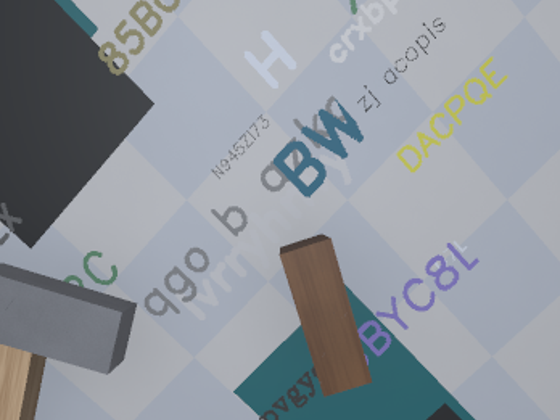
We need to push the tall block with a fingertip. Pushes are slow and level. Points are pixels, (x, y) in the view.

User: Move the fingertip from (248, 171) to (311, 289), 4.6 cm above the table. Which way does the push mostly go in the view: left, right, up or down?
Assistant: down

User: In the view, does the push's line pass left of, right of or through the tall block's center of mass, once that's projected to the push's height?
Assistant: Through it

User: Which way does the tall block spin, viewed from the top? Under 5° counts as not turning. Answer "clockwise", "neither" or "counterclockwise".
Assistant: neither
